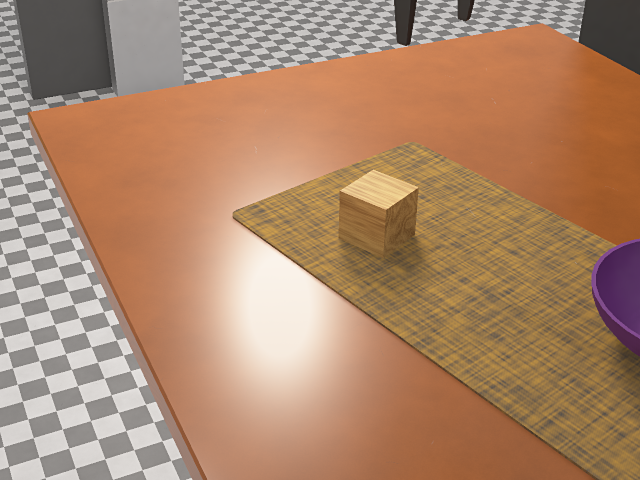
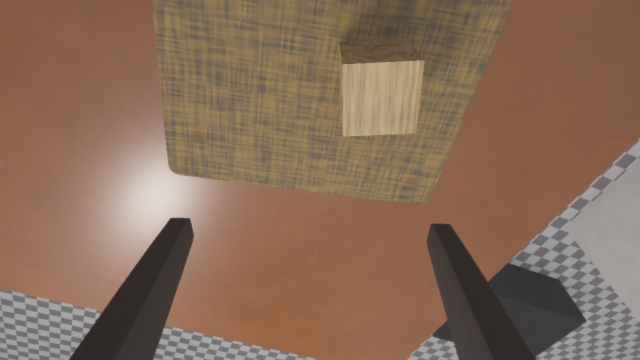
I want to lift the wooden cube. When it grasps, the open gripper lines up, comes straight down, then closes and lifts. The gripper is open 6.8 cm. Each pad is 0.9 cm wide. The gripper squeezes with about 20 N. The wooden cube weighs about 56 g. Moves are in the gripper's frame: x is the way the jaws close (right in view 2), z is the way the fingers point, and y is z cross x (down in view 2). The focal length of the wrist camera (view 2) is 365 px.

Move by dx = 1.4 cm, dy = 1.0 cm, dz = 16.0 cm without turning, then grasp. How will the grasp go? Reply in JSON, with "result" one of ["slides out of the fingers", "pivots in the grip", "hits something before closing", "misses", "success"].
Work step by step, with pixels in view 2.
Open fingertips: (285, 72) and (387, 75)
Their height above the table: 1.0 cm
Way in: a finger hits the wooden cube at (396, 101).
Answer: {"result": "hits something before closing"}

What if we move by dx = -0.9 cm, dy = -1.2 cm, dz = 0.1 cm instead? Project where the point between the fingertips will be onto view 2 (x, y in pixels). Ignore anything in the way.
(279, 195)

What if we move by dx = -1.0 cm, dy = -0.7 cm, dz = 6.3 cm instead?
(291, 113)

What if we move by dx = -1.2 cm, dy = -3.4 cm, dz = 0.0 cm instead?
(264, 120)

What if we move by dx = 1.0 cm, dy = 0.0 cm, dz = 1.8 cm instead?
(342, 191)
